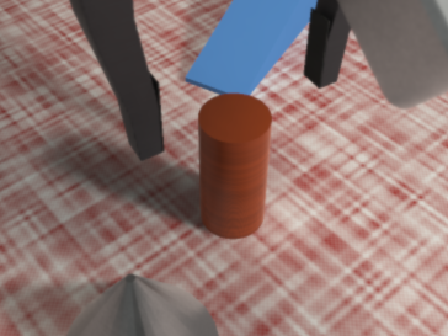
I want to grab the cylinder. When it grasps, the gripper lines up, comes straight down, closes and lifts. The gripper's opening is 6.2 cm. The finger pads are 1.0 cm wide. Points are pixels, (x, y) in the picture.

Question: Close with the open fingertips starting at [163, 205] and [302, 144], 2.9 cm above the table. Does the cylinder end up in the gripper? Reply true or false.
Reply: true
